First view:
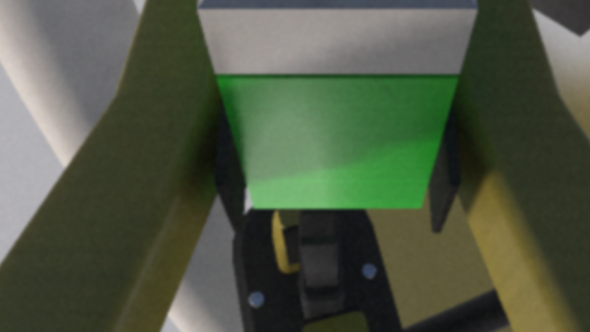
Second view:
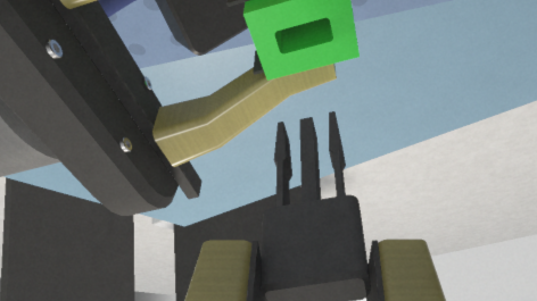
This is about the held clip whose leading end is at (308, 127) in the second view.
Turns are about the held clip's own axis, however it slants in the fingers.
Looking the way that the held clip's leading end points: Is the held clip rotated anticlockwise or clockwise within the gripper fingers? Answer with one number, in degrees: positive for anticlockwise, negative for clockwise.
11

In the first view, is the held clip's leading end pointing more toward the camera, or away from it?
Toward

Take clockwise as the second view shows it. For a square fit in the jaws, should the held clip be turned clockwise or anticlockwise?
Clockwise

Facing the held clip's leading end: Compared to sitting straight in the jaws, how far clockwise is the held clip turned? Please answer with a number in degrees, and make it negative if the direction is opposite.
11
